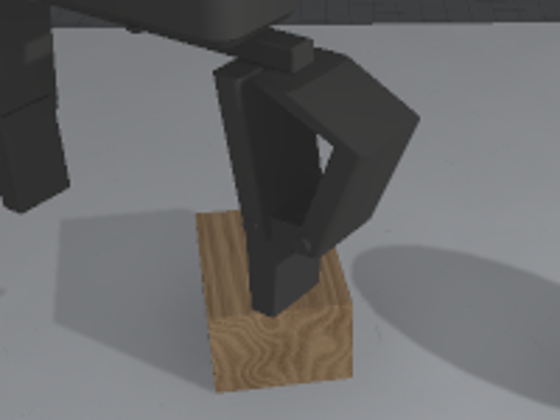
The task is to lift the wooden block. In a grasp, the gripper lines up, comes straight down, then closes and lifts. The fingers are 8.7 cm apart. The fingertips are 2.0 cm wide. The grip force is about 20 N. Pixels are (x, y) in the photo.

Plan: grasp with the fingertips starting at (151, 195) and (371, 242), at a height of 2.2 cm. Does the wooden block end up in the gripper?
No
